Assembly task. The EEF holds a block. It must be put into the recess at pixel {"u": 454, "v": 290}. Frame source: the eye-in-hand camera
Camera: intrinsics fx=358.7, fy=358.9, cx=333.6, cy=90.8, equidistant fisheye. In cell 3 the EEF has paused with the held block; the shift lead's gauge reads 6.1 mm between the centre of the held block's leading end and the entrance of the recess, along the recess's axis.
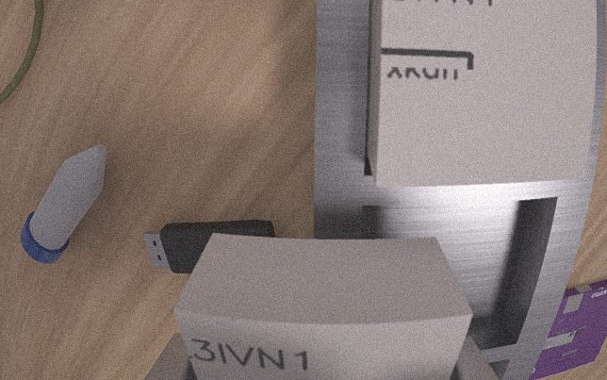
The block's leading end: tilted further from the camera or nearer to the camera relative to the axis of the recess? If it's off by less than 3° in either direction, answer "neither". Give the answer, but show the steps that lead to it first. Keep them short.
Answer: If it were straight, the block would be seen about 41° from end-on
It's seen about 46° from end-on
Its tail end leans 46 - 41 = 5° further from the camera, so its leading end points nearer to the camera
Final answer: nearer
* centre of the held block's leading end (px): (323, 317)
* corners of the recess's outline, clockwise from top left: (362, 205), (558, 196), (516, 343), (352, 359)
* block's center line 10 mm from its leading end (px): (322, 346)
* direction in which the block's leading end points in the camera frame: [-0.02, -0.18, 0.98]
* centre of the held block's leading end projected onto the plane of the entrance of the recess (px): (324, 302)
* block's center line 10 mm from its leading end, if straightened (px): (321, 344)
